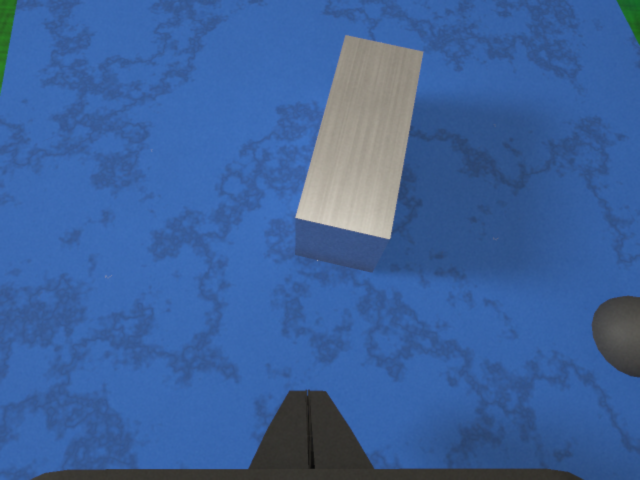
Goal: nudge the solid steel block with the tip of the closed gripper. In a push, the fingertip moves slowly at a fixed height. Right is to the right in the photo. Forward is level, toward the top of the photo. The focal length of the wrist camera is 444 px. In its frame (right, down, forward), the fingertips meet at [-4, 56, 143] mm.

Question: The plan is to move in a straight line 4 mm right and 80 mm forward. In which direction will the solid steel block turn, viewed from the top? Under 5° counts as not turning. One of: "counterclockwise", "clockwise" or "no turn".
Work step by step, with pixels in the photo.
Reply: The push goes from [306, 414] to [319, 195].
In the photo, it goes mostly up.
The center of mass is at [358, 153]. Projected to the push's height, it's at [361, 144].
The push's line passes left of the center of mass.
Pushing up, left of the center of mass, turns it clockwise.
Answer: clockwise

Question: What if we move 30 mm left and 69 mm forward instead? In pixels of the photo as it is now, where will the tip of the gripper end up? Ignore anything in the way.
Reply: [229, 217]

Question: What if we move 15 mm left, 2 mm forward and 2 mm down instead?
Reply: [259, 409]
